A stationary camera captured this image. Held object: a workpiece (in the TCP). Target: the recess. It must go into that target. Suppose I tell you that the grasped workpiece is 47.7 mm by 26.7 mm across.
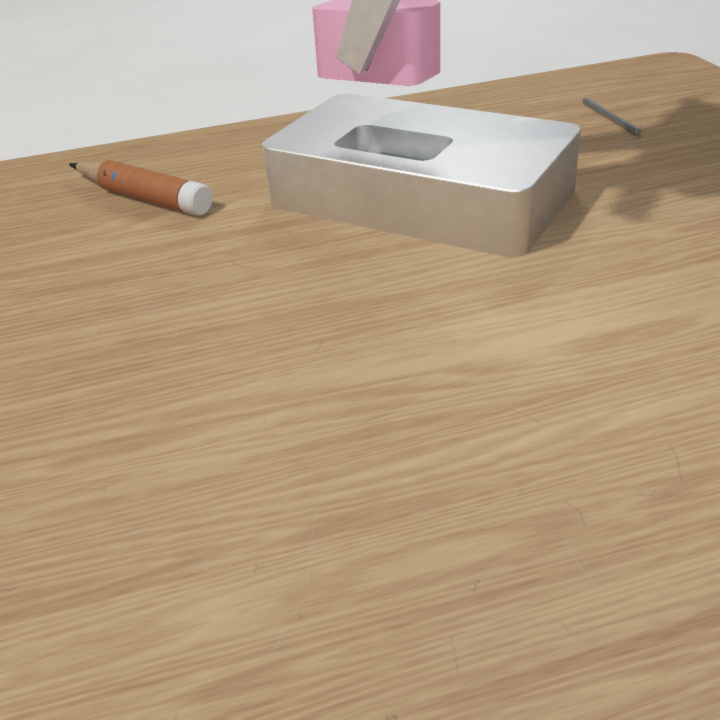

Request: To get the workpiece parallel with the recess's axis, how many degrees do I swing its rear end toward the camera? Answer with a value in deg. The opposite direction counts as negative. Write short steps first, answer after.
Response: If it were straight, the workpiece would be seen about 72° from end-on
It's seen about 76° from end-on
Its rear end leans 76 - 72 = 4° away from the camera, so its lower end points toward the camera
So: 4
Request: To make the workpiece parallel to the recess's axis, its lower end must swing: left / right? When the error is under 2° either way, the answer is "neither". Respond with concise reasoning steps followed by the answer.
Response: Lower end at (378, 73)
10 mm back along its center line: (377, 48)
If it were straight, that would be at (377, 49)
The difference has a component of 0.2 px right
At about 2.46 px/mm, that's 0.2 / 2.46 = 0.1 mm
Its rear end leans asin(0.1 / 10) = 1° that way, so its lower end points left
So: neither
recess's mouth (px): (393, 141)
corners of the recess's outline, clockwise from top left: (329, 145), (360, 123), (457, 137), (429, 162)
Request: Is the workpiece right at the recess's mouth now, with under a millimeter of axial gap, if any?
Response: no
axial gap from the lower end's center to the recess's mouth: 29.5 mm
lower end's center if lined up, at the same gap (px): (390, 73)
